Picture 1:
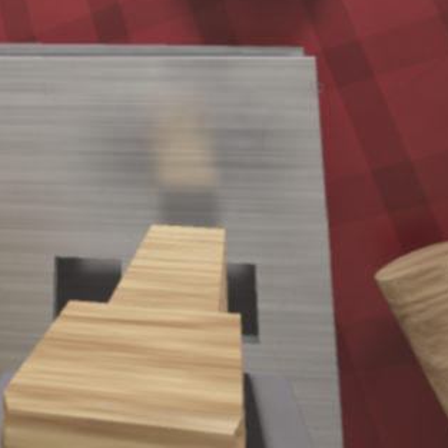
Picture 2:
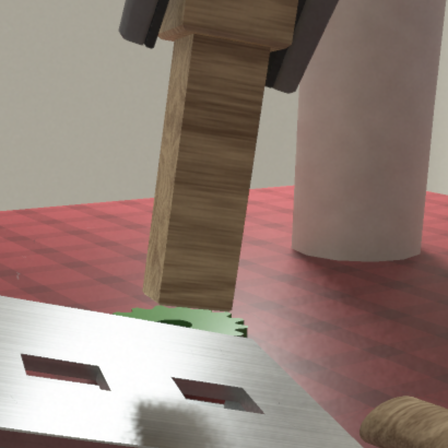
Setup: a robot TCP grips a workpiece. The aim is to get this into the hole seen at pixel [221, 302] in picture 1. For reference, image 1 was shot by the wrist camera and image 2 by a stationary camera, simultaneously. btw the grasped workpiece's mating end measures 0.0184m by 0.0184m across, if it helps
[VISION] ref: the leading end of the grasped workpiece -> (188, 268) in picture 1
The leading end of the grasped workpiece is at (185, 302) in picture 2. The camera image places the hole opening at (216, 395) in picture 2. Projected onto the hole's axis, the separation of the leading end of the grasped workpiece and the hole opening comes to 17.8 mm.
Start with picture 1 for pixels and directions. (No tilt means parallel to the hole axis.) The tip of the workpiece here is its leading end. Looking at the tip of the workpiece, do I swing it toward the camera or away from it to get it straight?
Toward

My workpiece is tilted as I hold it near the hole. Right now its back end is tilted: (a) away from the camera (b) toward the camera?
b

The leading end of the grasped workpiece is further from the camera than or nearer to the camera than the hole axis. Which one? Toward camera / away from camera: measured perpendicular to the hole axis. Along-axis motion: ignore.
Nearer

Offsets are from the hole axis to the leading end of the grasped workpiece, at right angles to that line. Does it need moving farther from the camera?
Yes.

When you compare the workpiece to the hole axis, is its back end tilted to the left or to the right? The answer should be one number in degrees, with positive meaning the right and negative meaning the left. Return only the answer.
-4

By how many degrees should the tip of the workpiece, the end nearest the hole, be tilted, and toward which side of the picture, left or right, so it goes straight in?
4° to the left
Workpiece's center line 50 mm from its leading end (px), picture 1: (164, 369)
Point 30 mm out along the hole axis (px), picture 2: (247, 275)
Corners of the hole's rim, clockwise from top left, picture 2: (170, 376), (242, 387), (265, 414), (188, 403)
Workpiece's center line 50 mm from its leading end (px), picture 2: (214, 95)
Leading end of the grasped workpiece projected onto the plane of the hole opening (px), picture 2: (169, 370)
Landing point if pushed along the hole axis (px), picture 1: (189, 239)

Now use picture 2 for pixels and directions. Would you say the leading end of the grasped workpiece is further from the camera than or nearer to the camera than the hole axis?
Further

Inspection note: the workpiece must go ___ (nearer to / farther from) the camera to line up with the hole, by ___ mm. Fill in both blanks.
Nearer to, 11.7 mm
